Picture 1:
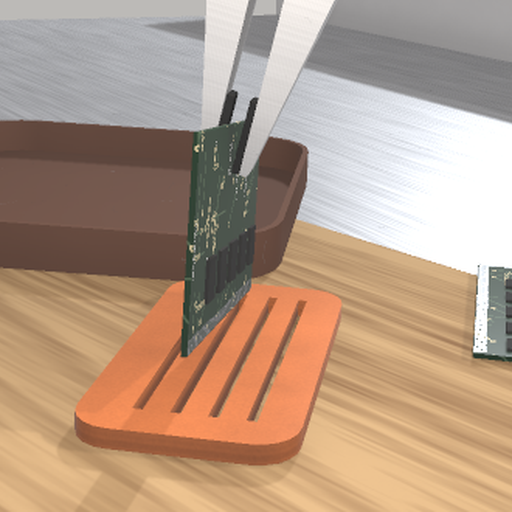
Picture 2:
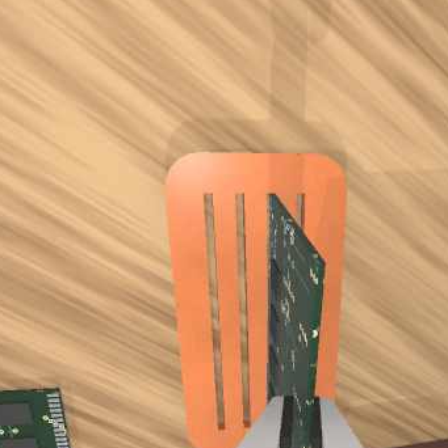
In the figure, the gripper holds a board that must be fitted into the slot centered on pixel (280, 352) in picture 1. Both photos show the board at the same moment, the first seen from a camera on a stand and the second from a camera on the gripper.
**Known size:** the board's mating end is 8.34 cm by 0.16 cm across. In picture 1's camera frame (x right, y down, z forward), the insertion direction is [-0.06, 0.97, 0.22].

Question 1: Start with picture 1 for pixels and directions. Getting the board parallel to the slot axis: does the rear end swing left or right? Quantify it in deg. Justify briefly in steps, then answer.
Leading end at (220, 318)
50 mm back along its center line: (231, 141)
If it were straight, that would be at (226, 145)
The difference has a component of 3.7 px right
At about 3.66 px/mm, that's 3.7 / 3.66 = 1.0 mm
Its rear end leans asin(1.0 / 50) = 1° that way, so its leading end points left
=> left, 1 degree
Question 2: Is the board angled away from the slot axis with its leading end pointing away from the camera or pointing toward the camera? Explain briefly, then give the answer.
Leading end at (220, 318)
50 mm back along its center line: (231, 141)
If it were straight, that would be at (226, 145)
The difference has a component of 5.9 px away from the camera
At about 0.82 px/mm, that's 5.9 / 0.82 = 7.2 mm
Its rear end leans asin(7.2 / 50) = 8° that way, so its leading end points toward the camera
=> toward
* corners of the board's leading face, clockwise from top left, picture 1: (244, 290), (249, 290), (188, 356), (182, 355)
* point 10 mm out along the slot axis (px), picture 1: (282, 319)
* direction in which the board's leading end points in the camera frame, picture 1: [-0.07, 0.99, 0.08]
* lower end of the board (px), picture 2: (269, 325)
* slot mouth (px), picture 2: (215, 324)
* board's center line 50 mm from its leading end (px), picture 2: (303, 421)
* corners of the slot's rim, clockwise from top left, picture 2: (203, 196), (212, 196), (225, 427), (217, 428)
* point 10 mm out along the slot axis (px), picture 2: (217, 335)
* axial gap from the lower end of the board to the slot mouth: 9.3 mm
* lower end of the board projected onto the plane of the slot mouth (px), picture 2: (265, 316)
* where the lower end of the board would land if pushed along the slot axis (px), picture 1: (219, 349)
